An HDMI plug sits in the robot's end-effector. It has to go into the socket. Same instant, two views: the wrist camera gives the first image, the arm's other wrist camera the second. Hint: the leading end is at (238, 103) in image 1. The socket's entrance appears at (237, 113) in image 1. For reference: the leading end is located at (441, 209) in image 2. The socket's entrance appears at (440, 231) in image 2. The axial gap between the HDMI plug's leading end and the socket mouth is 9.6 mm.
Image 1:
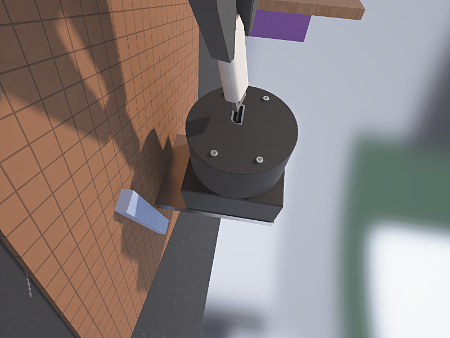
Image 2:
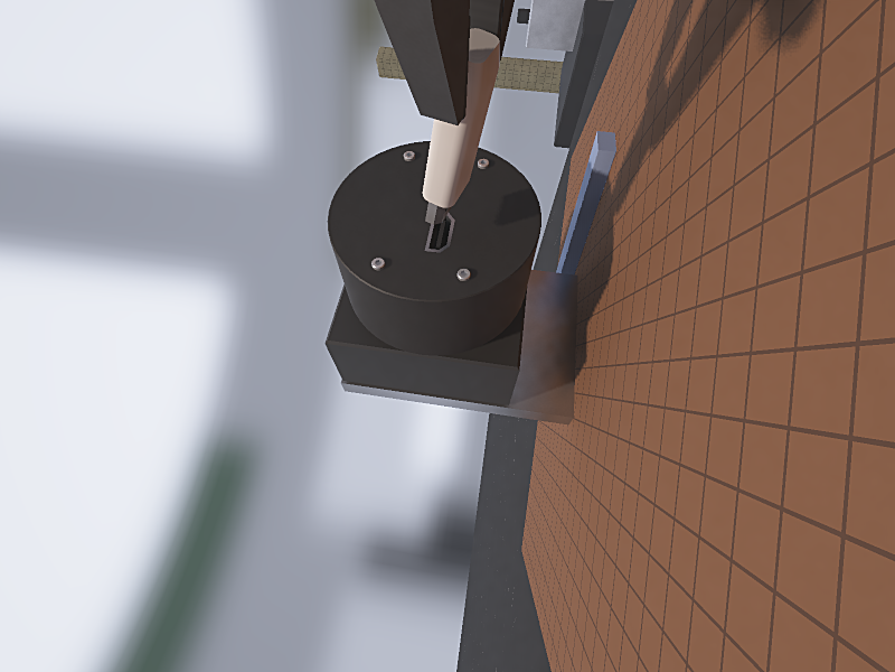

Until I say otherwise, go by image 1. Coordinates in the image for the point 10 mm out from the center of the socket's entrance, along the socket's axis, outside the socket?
(238, 102)
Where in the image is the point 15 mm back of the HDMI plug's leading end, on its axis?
(235, 83)
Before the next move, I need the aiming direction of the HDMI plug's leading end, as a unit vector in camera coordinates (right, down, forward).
[0.15, 0.47, 0.87]
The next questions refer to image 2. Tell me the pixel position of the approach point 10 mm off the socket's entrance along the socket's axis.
(440, 209)
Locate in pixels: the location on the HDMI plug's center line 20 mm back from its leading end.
(453, 155)
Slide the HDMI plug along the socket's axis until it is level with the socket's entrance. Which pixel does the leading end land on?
(442, 231)
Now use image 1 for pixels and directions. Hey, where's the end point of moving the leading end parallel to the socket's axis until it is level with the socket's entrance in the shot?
(237, 114)
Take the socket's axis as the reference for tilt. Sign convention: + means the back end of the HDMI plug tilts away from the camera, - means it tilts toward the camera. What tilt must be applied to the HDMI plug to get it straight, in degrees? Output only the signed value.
+2
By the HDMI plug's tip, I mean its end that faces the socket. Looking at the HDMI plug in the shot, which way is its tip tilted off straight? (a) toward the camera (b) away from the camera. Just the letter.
b
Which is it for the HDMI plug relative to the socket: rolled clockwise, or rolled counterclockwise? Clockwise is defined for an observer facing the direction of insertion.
clockwise
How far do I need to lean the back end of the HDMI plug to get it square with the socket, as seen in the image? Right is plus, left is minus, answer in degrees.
9°
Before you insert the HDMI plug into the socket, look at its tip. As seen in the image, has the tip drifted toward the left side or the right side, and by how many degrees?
The right side, 9 degrees
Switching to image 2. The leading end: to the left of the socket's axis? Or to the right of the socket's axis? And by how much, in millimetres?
0 mm
